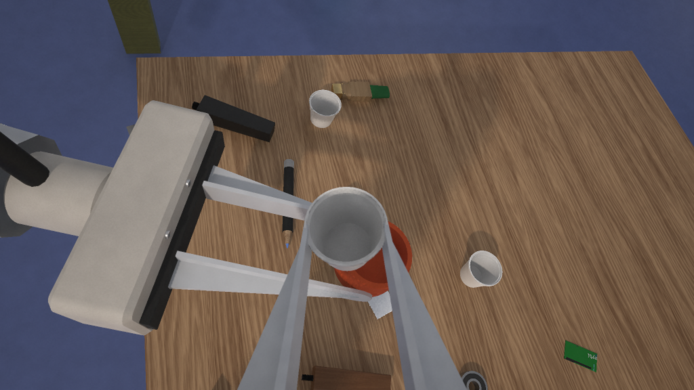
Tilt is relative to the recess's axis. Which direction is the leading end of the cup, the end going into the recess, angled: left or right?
right
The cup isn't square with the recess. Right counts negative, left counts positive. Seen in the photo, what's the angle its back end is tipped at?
15°
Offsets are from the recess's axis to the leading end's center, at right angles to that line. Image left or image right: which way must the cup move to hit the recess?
Image right
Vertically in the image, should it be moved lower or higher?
Higher
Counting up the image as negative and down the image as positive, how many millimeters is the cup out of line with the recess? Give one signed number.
+2.6 mm
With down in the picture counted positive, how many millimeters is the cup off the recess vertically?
2.6 mm
